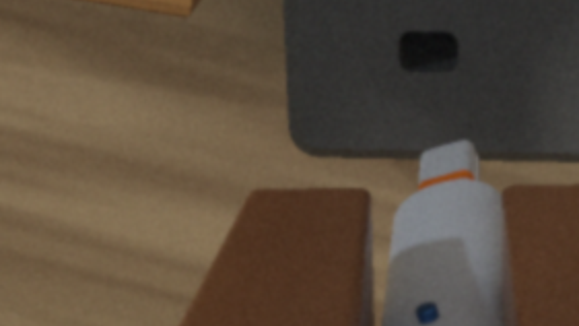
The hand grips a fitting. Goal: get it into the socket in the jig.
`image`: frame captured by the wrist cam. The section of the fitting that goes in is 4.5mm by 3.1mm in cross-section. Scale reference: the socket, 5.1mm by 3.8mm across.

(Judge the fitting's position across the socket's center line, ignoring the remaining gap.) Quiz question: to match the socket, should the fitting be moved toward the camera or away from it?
Toward it

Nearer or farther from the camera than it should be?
farther

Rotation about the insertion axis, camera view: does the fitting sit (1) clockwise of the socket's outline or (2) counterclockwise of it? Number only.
2

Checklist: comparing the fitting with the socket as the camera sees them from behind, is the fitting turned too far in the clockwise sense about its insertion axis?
No

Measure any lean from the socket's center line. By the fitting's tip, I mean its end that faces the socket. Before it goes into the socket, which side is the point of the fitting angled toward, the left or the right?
It's angled toward the left.

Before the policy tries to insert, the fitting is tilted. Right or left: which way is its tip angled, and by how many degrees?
Left, 3 degrees

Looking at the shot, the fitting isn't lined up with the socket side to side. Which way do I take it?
Left

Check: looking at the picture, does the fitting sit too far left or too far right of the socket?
Too far right

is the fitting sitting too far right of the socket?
yes
